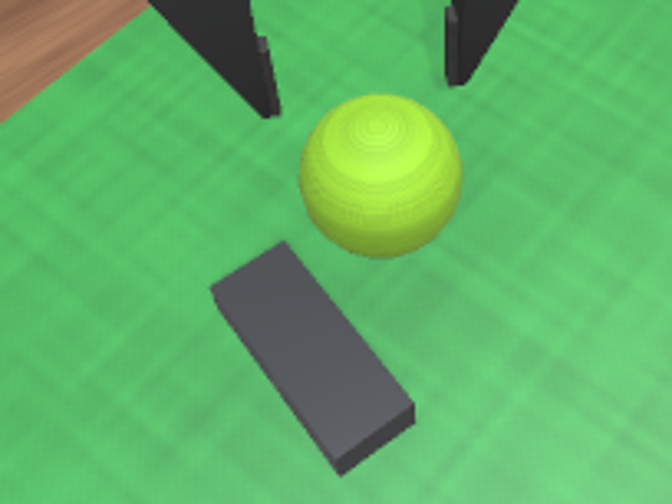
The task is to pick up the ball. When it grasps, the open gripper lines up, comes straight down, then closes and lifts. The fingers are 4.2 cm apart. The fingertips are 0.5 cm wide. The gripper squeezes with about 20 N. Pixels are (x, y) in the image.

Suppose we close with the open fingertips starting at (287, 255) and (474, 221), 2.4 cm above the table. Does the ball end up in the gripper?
No
